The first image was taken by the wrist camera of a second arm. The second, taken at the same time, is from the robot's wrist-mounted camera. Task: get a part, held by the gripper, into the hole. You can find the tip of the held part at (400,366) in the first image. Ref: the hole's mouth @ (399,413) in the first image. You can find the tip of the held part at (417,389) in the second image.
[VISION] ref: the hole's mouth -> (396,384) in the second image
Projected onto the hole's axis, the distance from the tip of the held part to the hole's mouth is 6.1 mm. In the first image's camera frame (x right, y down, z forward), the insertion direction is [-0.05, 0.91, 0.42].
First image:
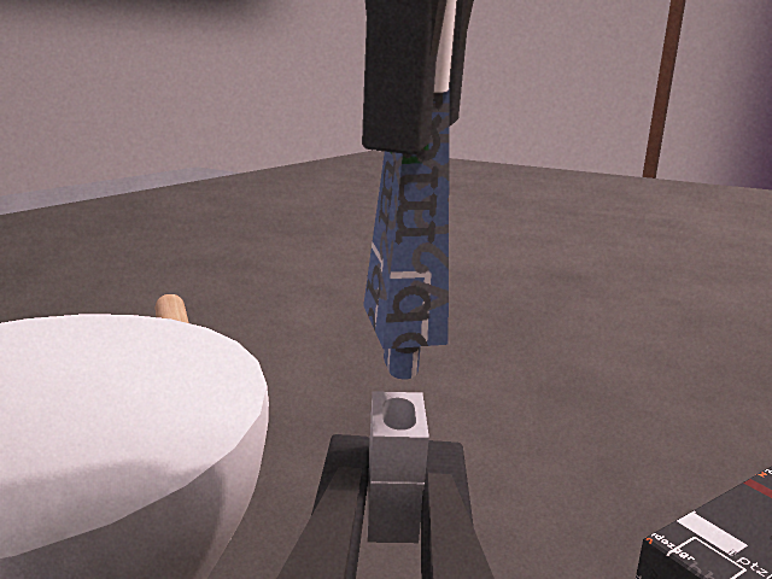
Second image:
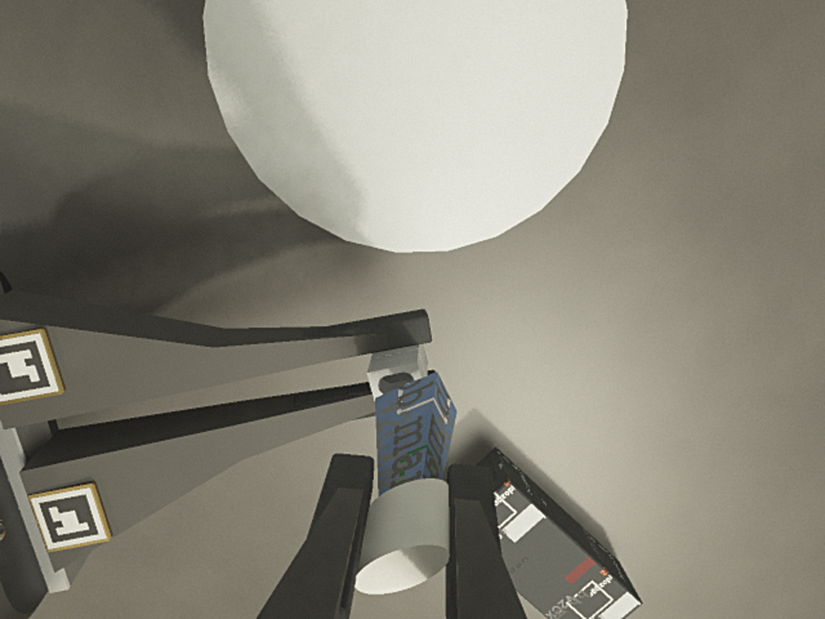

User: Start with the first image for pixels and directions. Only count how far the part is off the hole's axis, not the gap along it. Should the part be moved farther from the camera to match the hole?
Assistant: No
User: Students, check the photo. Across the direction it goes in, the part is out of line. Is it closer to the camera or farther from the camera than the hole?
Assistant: Farther
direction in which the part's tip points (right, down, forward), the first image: [-0.05, 0.91, 0.42]
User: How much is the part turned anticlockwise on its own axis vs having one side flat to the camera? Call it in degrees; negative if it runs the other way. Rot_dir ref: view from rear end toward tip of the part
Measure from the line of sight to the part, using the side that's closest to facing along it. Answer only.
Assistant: 17
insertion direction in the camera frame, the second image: [0.04, -0.29, 0.96]
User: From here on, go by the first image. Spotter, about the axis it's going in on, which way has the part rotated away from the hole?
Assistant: Counterclockwise
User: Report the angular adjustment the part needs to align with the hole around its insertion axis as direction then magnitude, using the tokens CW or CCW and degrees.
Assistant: CW 12
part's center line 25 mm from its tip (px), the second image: (413,438)
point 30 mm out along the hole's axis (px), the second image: (387,440)
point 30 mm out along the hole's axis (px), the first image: (411,253)
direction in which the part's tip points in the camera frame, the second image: [0.04, -0.29, 0.96]
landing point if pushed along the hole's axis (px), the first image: (398,394)
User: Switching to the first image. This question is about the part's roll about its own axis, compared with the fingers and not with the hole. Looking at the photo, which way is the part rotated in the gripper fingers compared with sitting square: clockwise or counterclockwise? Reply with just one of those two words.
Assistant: counterclockwise
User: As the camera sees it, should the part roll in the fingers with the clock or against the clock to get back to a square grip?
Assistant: with the clock
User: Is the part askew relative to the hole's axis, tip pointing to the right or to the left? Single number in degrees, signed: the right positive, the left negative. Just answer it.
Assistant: 0
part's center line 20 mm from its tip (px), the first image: (408,262)
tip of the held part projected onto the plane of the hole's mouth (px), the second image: (418,380)
